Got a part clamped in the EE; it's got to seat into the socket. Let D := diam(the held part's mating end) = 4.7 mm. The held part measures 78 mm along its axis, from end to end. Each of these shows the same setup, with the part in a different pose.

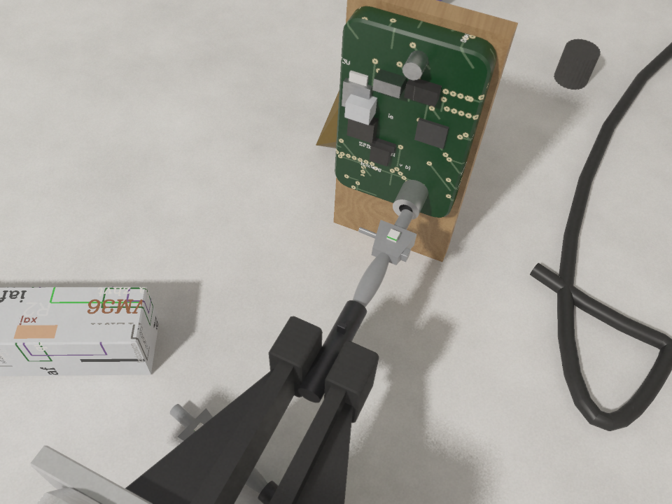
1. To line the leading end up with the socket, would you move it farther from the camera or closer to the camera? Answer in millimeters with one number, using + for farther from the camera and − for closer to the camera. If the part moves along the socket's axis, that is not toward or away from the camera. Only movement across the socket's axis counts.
0.4
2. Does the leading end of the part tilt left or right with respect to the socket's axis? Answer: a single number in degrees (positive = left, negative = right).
-2
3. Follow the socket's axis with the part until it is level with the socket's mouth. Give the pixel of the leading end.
(409, 210)
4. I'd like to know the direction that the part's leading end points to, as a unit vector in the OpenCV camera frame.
[0.43, -0.72, 0.55]
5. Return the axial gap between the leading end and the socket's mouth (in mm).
1.7

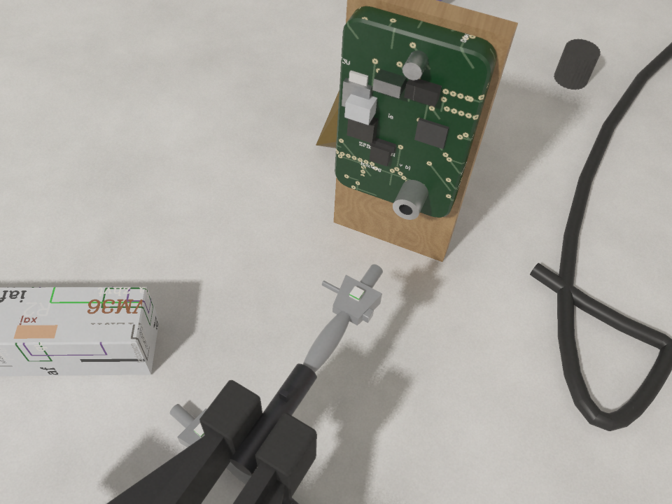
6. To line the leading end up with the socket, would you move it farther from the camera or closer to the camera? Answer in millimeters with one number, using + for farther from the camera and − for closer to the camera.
0.0
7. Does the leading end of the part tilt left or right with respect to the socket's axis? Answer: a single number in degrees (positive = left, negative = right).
-7
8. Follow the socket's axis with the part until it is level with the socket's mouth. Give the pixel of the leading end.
(405, 209)
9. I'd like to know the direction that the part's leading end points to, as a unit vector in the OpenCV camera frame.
[0.51, -0.68, 0.52]
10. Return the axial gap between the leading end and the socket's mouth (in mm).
28.8

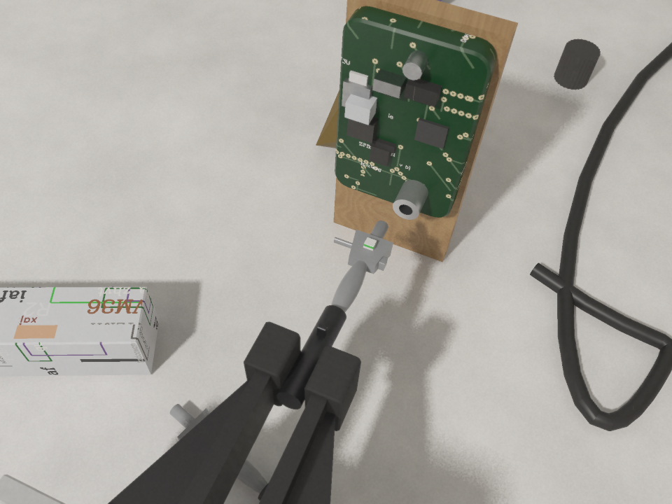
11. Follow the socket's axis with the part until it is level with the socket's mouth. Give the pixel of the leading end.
(392, 205)
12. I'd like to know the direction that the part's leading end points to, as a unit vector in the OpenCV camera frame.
[0.38, -0.64, 0.67]
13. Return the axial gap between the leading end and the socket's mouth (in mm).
10.4

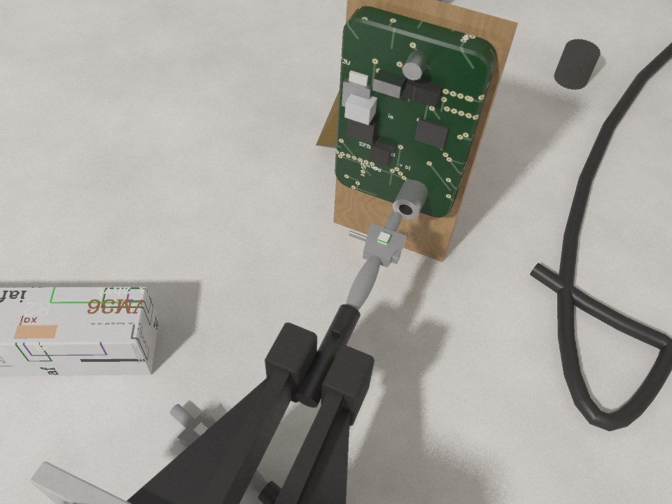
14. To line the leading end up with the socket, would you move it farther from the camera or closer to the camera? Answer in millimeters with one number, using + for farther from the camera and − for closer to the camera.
-2.2
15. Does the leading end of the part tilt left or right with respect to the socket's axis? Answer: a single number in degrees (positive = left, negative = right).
0
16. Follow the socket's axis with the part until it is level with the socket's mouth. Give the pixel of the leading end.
(399, 210)
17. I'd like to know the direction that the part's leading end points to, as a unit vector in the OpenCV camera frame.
[0.40, -0.73, 0.56]
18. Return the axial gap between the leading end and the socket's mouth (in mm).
2.7
